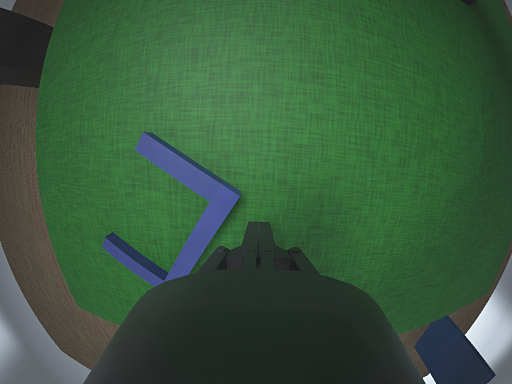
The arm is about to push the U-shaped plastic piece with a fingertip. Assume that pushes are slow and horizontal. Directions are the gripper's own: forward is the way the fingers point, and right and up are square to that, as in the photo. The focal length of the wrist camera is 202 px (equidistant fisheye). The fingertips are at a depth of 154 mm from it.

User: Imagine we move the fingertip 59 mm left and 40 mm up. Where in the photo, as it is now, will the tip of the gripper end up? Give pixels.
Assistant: (181, 178)

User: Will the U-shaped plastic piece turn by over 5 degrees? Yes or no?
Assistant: Yes

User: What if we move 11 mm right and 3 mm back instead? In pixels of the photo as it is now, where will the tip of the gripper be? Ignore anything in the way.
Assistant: (273, 232)
